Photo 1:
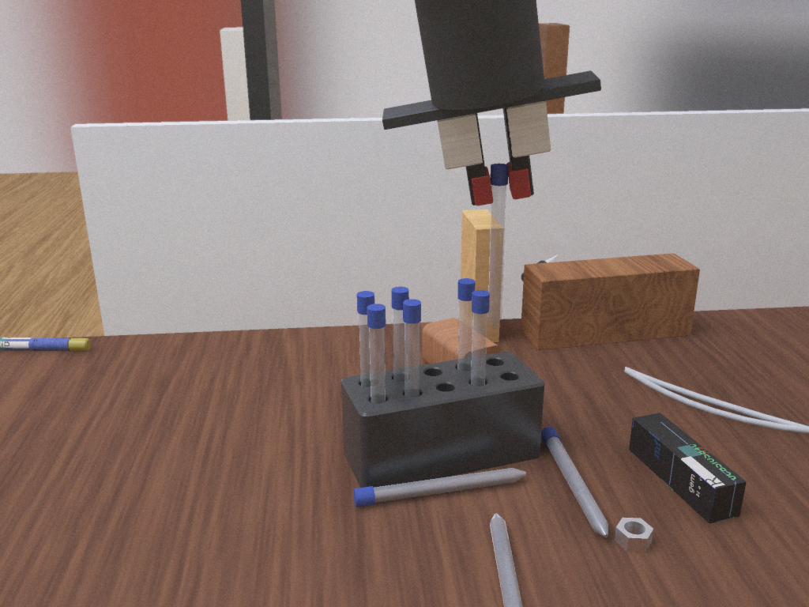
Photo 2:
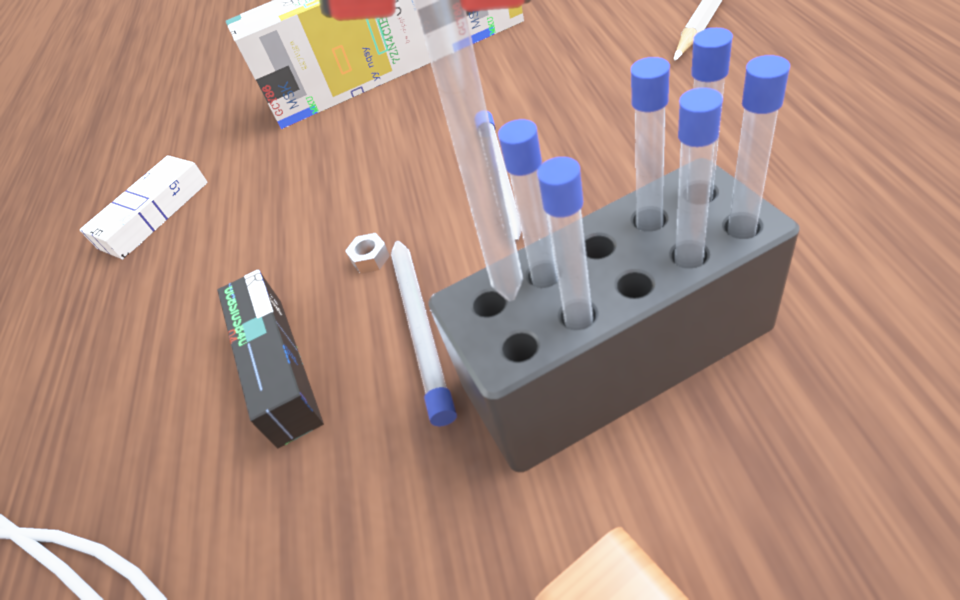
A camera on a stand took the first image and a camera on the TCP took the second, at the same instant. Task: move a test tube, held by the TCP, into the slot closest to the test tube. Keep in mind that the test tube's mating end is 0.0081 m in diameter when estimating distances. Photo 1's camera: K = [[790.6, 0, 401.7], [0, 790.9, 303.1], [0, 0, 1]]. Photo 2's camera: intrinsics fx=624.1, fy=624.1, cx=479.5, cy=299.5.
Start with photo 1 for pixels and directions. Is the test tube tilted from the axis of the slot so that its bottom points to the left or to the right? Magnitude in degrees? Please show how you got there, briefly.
Bottom at [494, 328]
50 mm back along its center line: [497, 248]
If it were straight, that would be at [497, 248]
The difference has a component of 0.8 px to the left
At about 1.77 px/mm, that's 0.8 / 1.77 = 0.5 mm
Its top leans asin(0.5 / 50) = 1° that way, so its bottom points to the right
=> 1° right

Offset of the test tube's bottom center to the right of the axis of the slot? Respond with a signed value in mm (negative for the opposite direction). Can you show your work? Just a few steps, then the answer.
Bottom at [494, 328], slot at [494, 361]
Gap along the axis ≈ 21.7 mm
Pushed straight in, it lands at [493, 361]
Its miss has a component of 1.8 px to the left
Scale that way ≈ 1.67 px/mm
Offset = 1.8 / 1.67 = 1.1 mm
=> -1.1
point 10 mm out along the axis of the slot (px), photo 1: [495, 346]
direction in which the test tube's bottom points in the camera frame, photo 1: [0.02, 0.93, 0.38]
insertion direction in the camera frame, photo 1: [0.01, 0.93, 0.38]
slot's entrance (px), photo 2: [519, 345]
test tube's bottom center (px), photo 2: [511, 298]
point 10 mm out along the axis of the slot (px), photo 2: [514, 325]
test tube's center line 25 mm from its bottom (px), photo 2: [494, 230]
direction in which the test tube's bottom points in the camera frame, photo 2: [0.19, 0.63, 0.75]
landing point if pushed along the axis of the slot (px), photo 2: [523, 345]

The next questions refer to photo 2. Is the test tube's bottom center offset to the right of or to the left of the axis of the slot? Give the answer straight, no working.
right

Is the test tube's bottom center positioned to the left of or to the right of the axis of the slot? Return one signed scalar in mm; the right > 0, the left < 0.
1.1

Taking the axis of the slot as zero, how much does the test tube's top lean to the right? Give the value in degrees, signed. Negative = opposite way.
1
